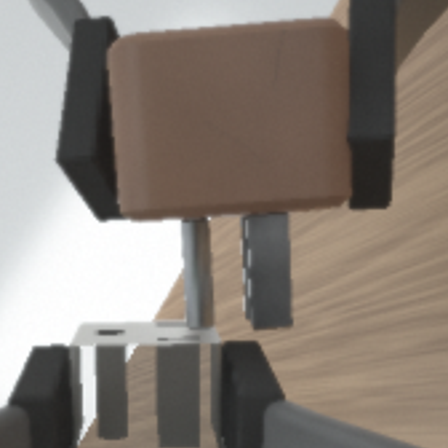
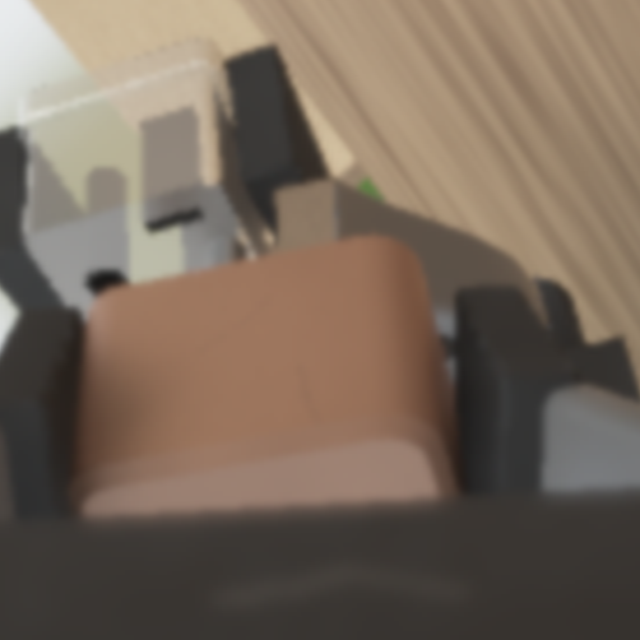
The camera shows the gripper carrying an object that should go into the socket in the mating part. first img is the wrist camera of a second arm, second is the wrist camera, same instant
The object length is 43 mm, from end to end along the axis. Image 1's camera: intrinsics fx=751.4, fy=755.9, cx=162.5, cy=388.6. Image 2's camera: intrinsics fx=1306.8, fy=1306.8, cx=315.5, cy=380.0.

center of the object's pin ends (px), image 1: (236, 326)
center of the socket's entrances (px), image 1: (145, 331)
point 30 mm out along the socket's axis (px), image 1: (142, 139)
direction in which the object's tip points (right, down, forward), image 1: [0.07, 0.98, 0.20]
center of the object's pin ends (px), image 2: (276, 238)
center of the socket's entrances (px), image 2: (153, 269)
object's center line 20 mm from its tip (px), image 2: (279, 368)
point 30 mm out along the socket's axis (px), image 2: (160, 481)
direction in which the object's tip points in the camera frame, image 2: [-0.03, -0.75, 0.66]
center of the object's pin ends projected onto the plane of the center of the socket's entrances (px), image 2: (276, 234)
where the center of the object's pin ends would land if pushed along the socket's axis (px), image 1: (236, 330)
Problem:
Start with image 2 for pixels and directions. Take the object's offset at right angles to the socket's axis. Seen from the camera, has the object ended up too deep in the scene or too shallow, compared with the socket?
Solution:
Too shallow
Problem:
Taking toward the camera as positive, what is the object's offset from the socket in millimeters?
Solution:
4 mm
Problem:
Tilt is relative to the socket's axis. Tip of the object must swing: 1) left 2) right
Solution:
1
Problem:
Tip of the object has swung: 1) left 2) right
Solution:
2
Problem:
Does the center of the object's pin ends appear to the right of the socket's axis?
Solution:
yes
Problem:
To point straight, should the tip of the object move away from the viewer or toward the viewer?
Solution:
toward
